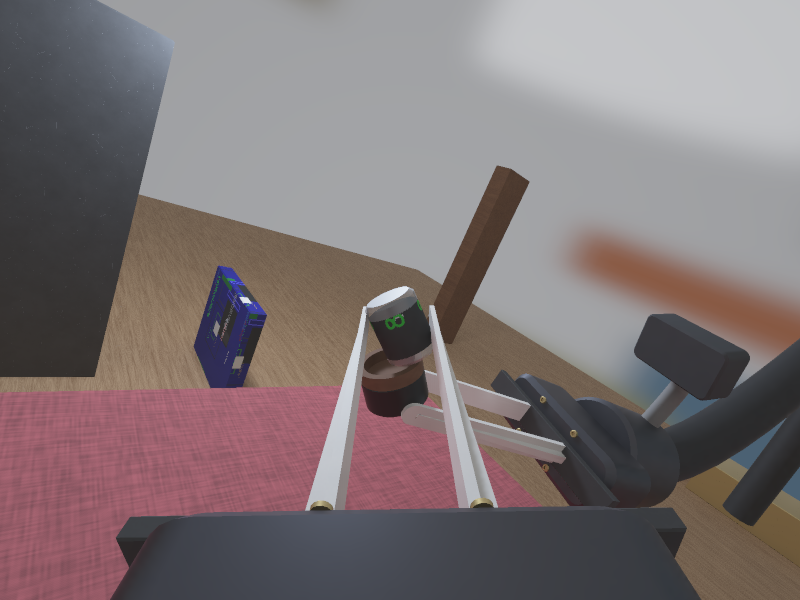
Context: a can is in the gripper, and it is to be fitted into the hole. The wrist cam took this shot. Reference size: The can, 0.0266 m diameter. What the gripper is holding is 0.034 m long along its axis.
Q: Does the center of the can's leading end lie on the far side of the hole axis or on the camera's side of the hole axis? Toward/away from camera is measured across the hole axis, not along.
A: camera's side
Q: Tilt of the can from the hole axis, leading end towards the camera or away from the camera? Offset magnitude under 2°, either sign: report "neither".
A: towards
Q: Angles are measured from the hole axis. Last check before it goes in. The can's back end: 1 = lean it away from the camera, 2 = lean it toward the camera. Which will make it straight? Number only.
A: 2
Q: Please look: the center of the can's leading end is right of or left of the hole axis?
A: right
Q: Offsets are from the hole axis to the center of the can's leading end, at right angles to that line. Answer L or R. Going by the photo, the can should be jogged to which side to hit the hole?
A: L
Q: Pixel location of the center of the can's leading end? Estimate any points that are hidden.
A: (413, 354)
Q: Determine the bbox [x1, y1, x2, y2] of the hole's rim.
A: [363, 347, 415, 375]
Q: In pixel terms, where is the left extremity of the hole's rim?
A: (363, 366)
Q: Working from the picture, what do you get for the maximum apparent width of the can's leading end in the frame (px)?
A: 44 px
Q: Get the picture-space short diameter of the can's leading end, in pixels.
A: 17 px
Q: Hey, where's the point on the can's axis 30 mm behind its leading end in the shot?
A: (390, 303)
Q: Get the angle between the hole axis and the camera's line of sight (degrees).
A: 61.6°
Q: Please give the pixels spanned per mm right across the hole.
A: 1.8
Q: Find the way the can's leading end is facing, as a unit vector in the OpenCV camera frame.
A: [0.40, 0.88, 0.25]
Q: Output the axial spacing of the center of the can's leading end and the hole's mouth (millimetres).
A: 6 mm
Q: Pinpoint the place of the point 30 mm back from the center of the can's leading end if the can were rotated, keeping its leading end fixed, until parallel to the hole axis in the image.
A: (403, 301)
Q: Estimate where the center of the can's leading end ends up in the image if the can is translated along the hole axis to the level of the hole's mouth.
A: (415, 363)
